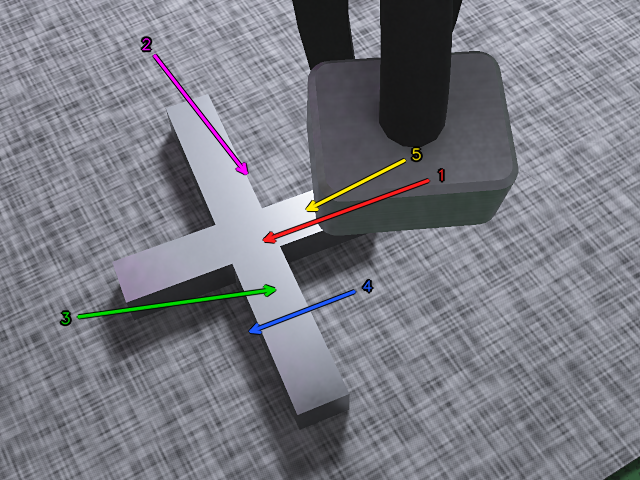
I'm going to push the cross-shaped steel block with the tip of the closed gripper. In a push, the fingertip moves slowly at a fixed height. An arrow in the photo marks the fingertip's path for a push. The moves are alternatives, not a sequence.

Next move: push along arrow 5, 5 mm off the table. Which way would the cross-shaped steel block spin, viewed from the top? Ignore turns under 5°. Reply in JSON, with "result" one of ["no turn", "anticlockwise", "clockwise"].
{"result": "no turn"}

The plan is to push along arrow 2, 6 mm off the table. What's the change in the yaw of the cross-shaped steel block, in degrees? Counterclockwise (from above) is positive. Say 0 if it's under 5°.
-12

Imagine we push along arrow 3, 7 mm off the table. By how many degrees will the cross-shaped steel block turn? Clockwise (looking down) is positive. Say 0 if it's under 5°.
-36
